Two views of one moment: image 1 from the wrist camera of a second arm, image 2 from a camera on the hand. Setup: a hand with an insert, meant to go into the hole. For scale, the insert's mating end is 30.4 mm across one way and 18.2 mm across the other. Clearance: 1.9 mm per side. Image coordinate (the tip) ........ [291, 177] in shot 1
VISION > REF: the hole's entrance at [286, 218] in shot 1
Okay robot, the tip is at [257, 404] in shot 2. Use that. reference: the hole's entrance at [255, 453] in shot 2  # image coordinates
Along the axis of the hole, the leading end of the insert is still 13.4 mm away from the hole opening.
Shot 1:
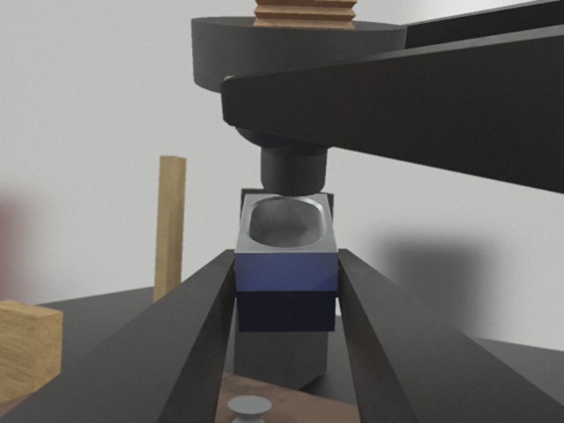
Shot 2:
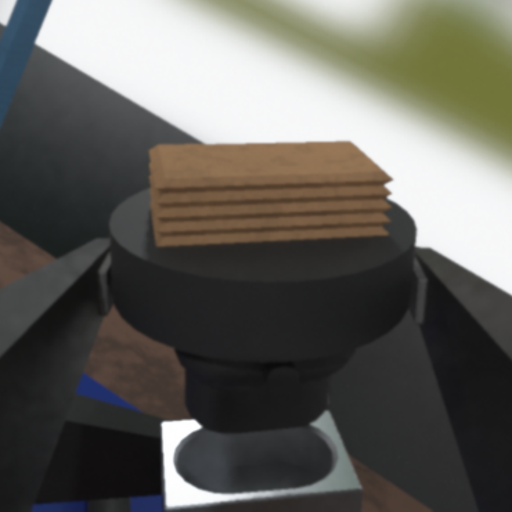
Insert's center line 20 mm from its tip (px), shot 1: [294, 109]
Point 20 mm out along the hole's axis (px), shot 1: [285, 155]
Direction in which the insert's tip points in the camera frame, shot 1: [-0.03, 0.91, 0.42]
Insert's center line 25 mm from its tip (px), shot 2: [261, 297]
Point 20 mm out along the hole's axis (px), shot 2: [258, 372]
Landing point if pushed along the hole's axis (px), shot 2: [256, 458]
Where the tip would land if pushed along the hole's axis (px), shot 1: [291, 218]
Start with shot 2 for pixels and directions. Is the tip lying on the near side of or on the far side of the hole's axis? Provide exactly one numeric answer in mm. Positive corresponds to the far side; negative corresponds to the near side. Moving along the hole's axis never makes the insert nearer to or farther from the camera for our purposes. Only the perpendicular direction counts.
-1.7
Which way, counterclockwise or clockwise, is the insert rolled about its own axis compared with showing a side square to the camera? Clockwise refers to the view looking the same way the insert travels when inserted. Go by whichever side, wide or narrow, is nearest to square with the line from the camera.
Counterclockwise
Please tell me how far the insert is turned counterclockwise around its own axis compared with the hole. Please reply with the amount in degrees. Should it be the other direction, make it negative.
2
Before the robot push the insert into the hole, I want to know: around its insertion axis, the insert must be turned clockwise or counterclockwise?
Clockwise
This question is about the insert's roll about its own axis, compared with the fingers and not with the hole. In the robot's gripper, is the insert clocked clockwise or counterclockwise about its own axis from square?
Counterclockwise
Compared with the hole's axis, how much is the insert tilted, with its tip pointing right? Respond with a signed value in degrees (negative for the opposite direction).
0
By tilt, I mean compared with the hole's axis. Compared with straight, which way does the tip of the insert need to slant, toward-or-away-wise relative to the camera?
Toward the camera
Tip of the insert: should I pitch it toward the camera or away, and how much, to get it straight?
Toward, 2°
